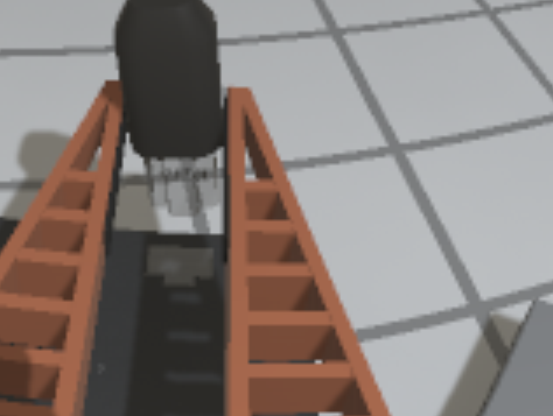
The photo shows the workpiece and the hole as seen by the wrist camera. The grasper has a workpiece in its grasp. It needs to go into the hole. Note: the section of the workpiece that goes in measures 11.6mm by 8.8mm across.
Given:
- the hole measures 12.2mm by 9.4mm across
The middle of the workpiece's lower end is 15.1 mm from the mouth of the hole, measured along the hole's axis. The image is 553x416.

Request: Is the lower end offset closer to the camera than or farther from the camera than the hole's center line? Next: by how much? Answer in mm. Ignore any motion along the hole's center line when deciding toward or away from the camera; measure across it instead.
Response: 3.7 mm farther
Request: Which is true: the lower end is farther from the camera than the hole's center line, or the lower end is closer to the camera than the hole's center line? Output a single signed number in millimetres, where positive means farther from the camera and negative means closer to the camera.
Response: 3.7
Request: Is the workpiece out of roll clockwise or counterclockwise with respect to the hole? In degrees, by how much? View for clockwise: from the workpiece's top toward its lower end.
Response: 0 deg
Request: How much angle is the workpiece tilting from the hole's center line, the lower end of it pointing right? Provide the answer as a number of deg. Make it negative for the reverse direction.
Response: 7
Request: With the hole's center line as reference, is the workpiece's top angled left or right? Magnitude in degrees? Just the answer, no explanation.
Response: 7 deg left
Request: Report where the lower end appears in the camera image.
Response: (185, 195)
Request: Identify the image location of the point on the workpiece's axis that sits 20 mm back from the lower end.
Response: (175, 115)
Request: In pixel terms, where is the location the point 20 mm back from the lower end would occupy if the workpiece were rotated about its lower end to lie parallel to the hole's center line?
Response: (189, 115)
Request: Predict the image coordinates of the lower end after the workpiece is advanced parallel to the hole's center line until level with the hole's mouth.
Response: (182, 246)
